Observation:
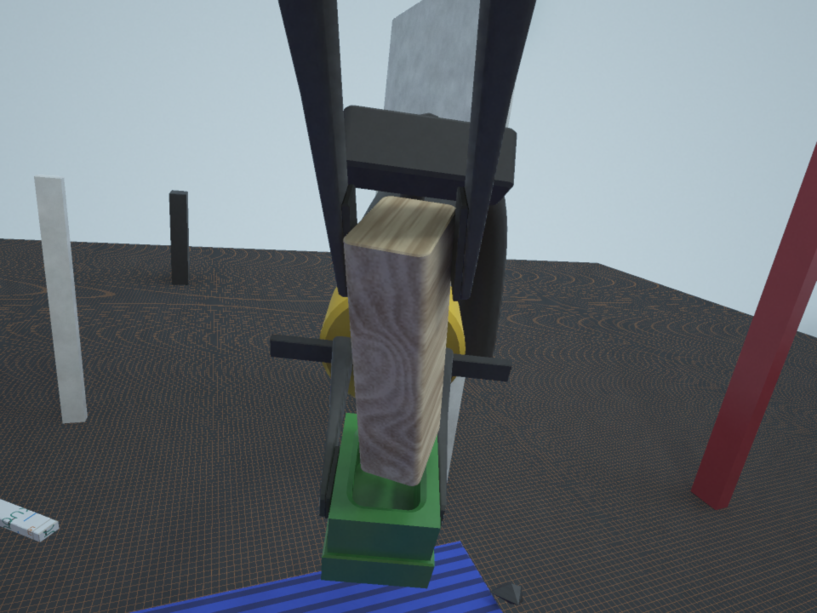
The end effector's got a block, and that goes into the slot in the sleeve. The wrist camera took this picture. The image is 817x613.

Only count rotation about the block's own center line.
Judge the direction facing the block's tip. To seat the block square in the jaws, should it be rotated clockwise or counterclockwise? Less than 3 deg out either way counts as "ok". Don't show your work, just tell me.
Clockwise
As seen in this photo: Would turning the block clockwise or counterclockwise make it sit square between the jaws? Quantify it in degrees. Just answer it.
18 deg counterclockwise
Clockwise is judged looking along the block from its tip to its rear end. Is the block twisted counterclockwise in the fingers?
Yes
